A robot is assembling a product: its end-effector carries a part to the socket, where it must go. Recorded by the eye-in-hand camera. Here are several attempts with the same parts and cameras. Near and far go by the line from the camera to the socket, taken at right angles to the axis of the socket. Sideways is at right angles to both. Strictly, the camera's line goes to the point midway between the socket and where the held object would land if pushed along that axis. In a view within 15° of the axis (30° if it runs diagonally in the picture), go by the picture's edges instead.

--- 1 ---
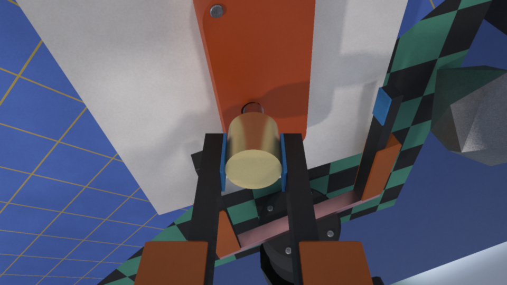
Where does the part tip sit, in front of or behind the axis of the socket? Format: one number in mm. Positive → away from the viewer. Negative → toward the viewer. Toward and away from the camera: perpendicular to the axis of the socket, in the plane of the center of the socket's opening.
-2

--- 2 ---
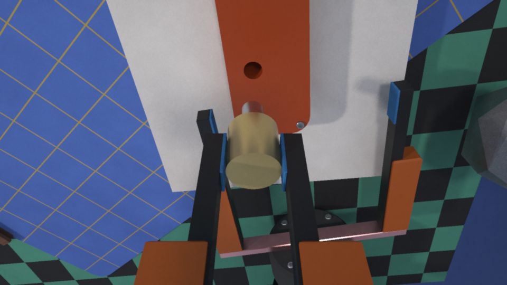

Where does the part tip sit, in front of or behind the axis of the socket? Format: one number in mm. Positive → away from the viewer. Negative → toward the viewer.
5

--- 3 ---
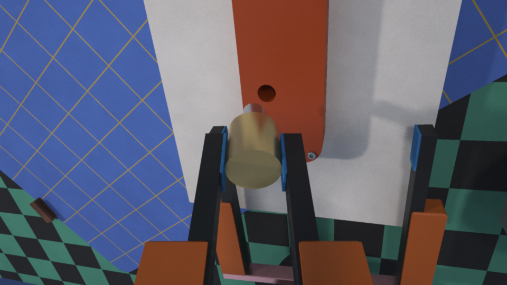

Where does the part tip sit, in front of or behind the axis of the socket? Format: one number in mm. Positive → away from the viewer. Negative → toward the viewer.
-1

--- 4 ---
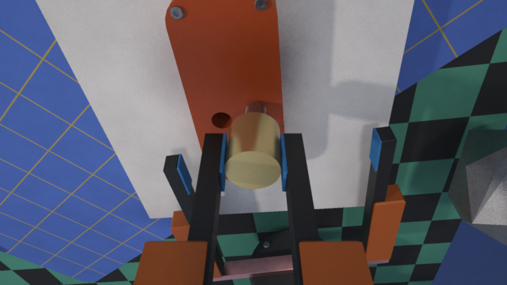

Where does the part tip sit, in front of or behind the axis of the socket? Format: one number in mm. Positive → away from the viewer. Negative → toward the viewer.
-8
